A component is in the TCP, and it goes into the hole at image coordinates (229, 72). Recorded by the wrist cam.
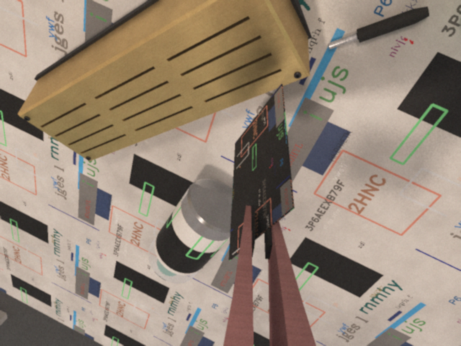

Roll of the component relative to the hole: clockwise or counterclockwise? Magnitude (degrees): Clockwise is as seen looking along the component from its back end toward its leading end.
counterclockwise, 29°
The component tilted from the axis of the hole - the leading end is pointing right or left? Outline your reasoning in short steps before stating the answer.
Leading end at (256, 115)
50 mm back along its center line: (257, 177)
If it were straight, that would be at (252, 184)
The difference has a component of 3.8 px right
At about 1.88 px/mm, that's 3.8 / 1.88 = 2.0 mm
Its back end leans asin(2.0 / 50) = 2° that way, so its leading end points left
=> left
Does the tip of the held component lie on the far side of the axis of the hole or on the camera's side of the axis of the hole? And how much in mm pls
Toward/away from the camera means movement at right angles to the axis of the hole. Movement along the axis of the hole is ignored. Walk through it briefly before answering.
Leading end at (256, 115), hole at (229, 72)
Gap along the axis ≈ 13.3 mm
Pushed straight in, it lands at (257, 100)
Its miss has a component of 25.1 px away from the camera
Scale that way ≈ 1.23 px/mm
Offset = 25.1 / 1.23 = 20.4 mm
=> far side, 20.4 mm
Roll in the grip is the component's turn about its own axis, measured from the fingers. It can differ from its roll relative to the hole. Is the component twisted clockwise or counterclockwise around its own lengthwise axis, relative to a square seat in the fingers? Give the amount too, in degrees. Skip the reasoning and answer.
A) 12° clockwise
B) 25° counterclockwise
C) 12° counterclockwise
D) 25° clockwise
D
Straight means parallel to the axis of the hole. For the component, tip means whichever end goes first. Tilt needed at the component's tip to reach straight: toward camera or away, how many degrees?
Toward, 8°
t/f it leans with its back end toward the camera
true
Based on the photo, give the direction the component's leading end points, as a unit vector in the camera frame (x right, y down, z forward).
[0.05, -0.75, 0.66]
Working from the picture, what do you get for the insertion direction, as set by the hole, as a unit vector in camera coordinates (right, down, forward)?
[0.09, -0.83, 0.55]
